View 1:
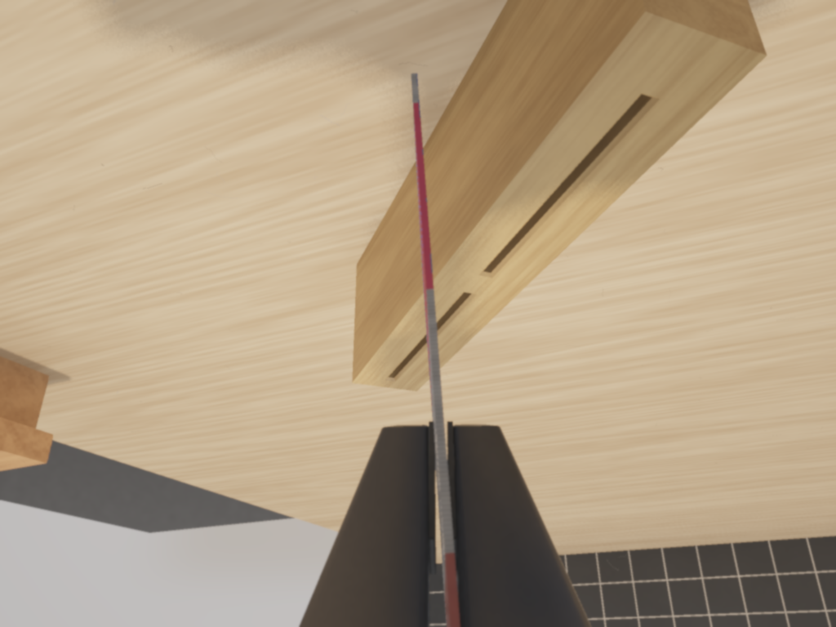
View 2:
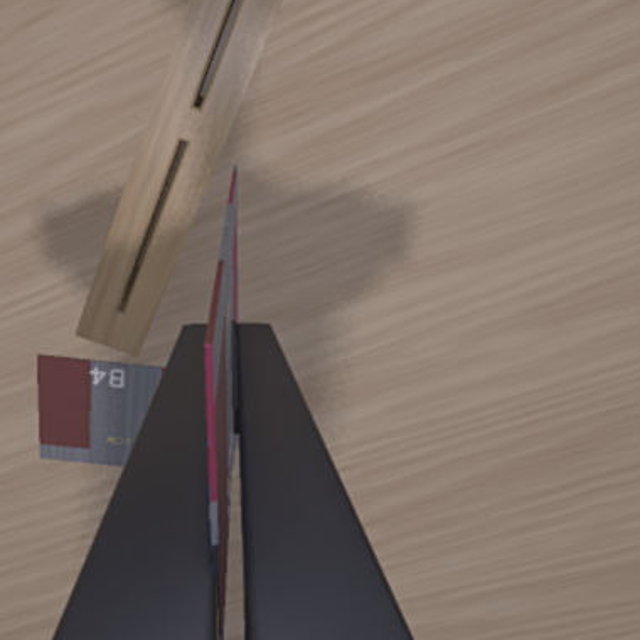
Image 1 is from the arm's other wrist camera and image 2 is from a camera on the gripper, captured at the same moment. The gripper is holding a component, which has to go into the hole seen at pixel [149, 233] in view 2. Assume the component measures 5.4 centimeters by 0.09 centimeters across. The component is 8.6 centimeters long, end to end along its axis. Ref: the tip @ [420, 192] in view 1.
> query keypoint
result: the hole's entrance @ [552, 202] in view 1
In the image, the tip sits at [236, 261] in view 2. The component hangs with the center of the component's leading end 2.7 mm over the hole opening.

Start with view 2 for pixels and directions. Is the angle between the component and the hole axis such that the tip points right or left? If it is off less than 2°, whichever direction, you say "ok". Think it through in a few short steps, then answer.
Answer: Tip at [236, 261]
50 mm back along its center line: [227, 365]
If it were straight, that would be at [240, 365]
The difference has a component of 12.3 px left
At about 5.31 px/mm, that's 12.3 / 5.31 = 2.3 mm
Its back end leans asin(2.3 / 50) = 3° that way, so its tip points right
Final answer: Right

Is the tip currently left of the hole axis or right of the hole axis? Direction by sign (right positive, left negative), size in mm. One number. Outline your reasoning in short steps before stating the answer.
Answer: Tip at [236, 261], hole at [149, 233]
Gap along the axis ≈ 2.7 mm
Pushed straight in, it lands at [236, 257]
Its miss has a component of 89.4 px right
Scale that way ≈ 3.53 px/mm
Offset = 89.4 / 3.53 = 25.3 mm
Final answer: 25.3

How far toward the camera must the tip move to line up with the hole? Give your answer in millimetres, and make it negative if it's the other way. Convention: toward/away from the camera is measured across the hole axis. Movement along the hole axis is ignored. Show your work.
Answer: View 2: tip at [236, 261], hole at [149, 233]
View 1: tip at [420, 192], hole at [552, 202]
Let g be the gap along the axis, d the offset away from view 2's camera, and s the offset to the right in view 2
s ≈ 25.3 mm
In view 2 it looks -2.2 mm out along the axis: 0.37 g + 0.9 d - 0.22 s = -2.2
In view 1 it looks -5.2 mm out along the axis: 0.81 g - 0.54 d - 0.23 s = -5.2
Solving: g = 2.6 mm, d = 2.7 mm
Final answer: 2.7

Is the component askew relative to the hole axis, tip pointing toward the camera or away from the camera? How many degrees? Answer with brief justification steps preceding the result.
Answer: Tip at [236, 261]
50 mm back along its center line: [227, 365]
If it were straight, that would be at [240, 365]
The difference has a component of 2.0 px away from the camera
At about 4.55 px/mm, that's 2.0 / 4.55 = 0.4 mm
Its back end leans asin(0.4 / 50) = 0° that way
Final answer: 0°

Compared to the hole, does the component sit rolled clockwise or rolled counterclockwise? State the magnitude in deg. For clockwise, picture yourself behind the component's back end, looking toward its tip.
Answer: Counterclockwise, 23°

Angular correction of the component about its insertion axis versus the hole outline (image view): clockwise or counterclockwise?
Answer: clockwise
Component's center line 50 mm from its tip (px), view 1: [440, 480]
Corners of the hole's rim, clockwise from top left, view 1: [640, 99], [651, 102], [491, 274], [483, 273]
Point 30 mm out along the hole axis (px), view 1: [571, 351]
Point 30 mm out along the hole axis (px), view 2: [130, 278]
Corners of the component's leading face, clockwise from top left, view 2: [233, 170], [237, 170], [238, 340], [235, 340]
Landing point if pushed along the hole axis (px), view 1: [420, 180]
